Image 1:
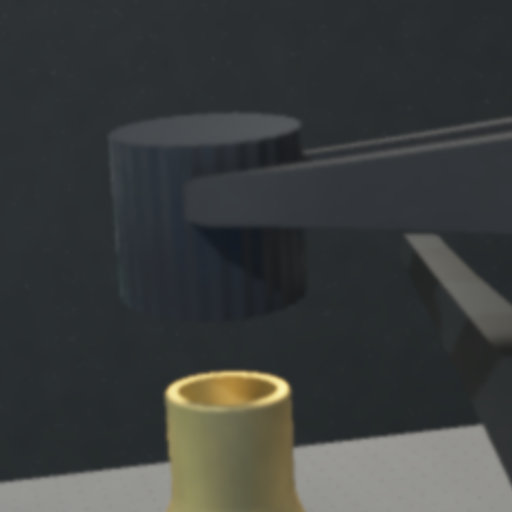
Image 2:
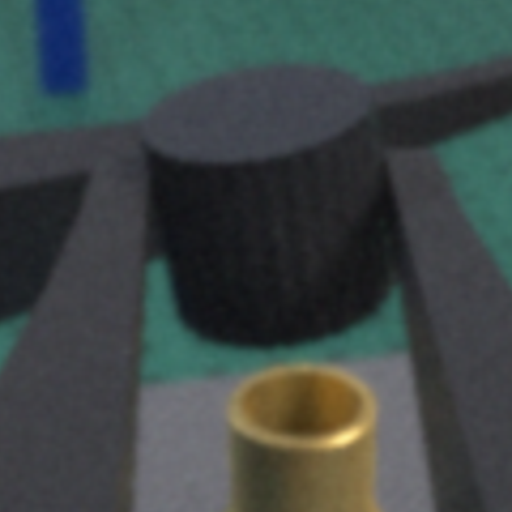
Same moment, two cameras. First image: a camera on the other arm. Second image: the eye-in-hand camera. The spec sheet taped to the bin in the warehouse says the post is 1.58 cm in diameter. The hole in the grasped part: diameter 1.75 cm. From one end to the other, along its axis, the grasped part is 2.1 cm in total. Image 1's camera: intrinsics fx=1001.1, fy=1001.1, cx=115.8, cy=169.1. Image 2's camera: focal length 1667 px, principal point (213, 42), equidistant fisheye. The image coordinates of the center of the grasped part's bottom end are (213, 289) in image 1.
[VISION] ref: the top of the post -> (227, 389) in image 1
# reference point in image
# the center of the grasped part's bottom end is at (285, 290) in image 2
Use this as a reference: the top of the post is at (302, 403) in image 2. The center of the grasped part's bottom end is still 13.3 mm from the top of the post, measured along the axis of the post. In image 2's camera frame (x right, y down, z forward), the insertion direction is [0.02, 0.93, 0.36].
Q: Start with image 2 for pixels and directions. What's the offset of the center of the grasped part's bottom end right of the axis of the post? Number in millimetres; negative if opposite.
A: -2

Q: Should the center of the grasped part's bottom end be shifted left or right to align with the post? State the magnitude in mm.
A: Right, 2 mm

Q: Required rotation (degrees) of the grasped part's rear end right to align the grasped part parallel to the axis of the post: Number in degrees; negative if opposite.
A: 8

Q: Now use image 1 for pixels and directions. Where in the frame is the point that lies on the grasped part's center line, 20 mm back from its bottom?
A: (204, 132)

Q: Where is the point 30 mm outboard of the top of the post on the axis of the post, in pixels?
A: (213, 155)

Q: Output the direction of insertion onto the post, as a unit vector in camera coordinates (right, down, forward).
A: [0.06, 1.00, 0.07]

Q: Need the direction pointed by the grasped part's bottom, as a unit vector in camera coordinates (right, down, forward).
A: [0.07, 0.98, 0.20]

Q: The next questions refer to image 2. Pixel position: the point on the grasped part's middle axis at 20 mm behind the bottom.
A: (256, 114)

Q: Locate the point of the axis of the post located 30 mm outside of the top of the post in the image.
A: (301, 147)

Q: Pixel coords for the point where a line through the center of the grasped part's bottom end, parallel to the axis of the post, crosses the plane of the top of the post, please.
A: (285, 397)

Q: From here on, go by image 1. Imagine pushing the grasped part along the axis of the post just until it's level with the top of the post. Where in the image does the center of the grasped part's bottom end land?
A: (219, 393)

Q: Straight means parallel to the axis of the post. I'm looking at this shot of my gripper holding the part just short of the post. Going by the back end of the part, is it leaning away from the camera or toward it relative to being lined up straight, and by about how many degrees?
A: Toward the camera, 8°

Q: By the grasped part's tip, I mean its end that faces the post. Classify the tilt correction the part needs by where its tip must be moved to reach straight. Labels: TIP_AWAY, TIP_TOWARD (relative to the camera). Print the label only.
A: TIP_TOWARD
